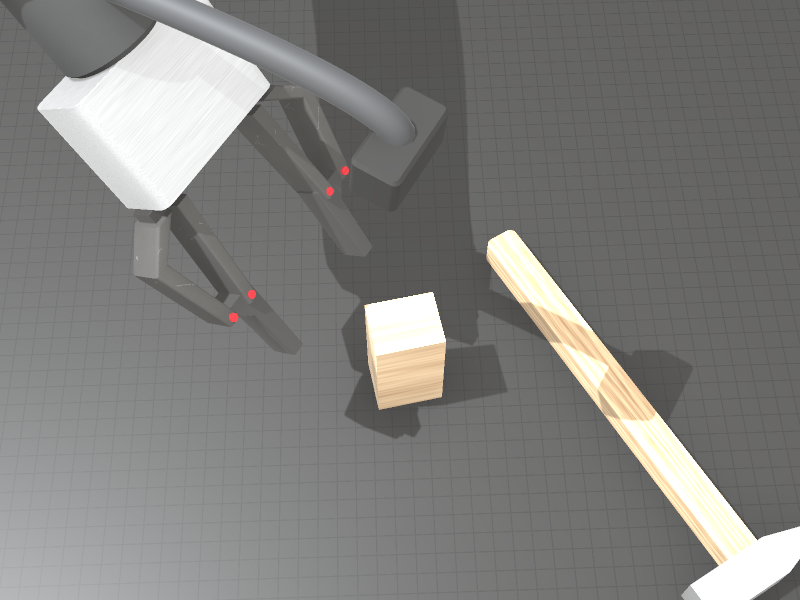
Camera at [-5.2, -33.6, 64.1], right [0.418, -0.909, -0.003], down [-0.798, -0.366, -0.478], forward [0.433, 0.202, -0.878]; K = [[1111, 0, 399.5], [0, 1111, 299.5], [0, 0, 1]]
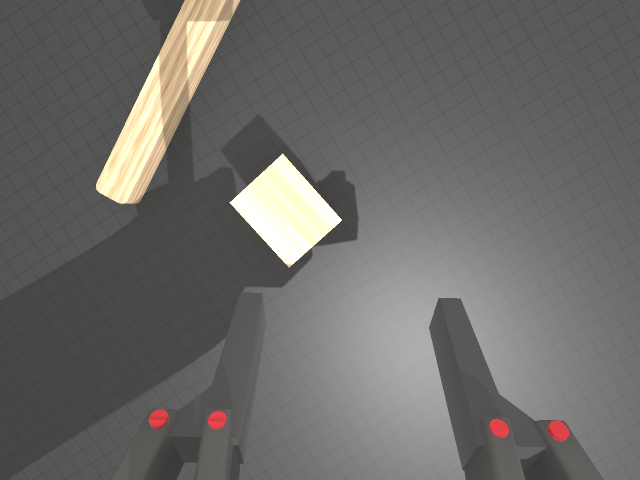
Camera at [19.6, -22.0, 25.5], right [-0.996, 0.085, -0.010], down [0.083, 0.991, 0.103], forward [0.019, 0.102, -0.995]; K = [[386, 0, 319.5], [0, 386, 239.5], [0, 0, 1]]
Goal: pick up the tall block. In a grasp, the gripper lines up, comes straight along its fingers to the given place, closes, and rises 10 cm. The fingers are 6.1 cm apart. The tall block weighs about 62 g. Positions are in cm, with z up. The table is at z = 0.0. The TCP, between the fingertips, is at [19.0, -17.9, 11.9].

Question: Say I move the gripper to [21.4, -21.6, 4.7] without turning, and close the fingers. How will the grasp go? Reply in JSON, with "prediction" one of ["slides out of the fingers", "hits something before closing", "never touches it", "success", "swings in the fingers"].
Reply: {"prediction": "success"}

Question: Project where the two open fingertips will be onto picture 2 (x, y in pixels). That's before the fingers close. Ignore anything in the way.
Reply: [235, 207] and [348, 210]

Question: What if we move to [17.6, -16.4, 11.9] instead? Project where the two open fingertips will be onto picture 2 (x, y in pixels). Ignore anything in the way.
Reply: [306, 344] and [474, 349]

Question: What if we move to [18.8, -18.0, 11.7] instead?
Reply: [271, 304] and [437, 309]

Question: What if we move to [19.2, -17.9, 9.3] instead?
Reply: [269, 292] and [411, 295]

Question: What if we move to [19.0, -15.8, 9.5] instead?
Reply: [277, 340] and [420, 344]
